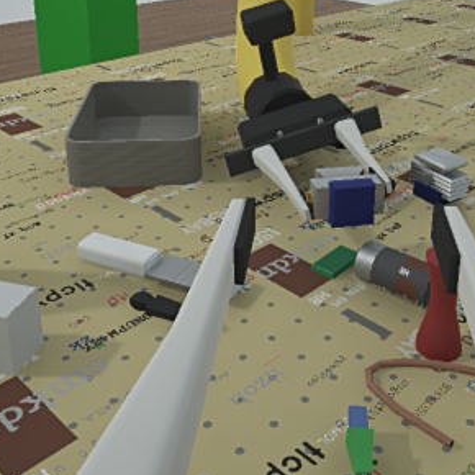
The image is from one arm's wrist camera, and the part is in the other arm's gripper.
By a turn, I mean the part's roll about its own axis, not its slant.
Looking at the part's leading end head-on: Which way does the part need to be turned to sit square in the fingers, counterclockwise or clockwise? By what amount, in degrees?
15° counterclockwise
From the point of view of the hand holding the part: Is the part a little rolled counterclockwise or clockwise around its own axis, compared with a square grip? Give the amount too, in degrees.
15° counterclockwise
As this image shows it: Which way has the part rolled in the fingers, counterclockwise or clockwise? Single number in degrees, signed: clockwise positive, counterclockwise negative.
+15
